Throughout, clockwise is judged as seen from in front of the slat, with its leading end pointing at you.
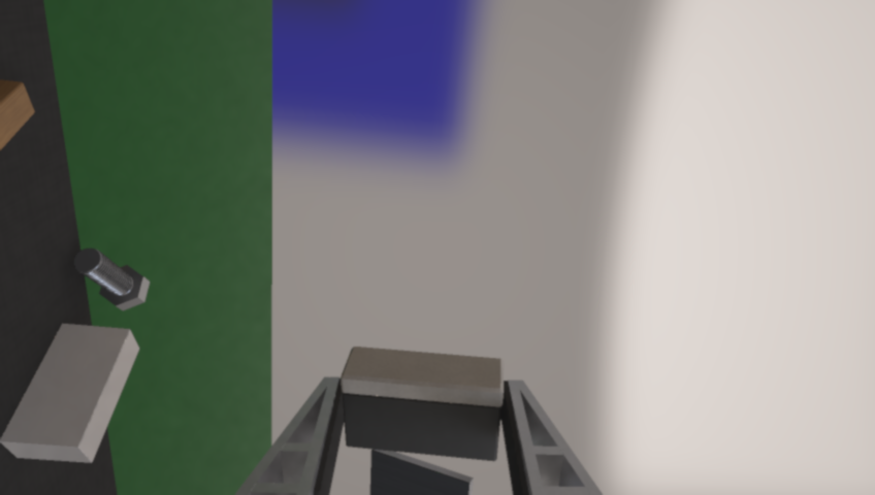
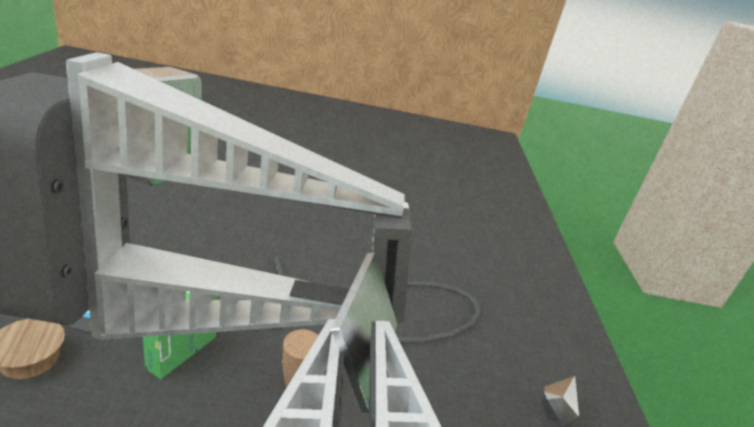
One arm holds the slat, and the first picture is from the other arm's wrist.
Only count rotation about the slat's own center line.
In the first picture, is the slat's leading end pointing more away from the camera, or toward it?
Toward

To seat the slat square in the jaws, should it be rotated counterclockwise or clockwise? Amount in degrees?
Counterclockwise, 19°
